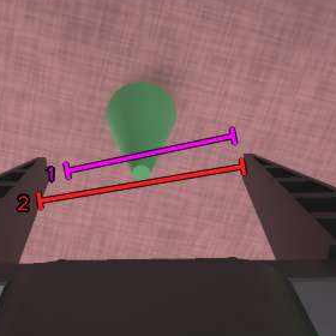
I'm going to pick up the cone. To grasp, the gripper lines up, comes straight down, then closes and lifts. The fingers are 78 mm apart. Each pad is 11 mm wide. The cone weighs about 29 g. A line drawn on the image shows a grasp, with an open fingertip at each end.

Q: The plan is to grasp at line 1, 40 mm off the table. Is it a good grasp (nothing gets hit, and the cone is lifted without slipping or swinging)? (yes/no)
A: yes
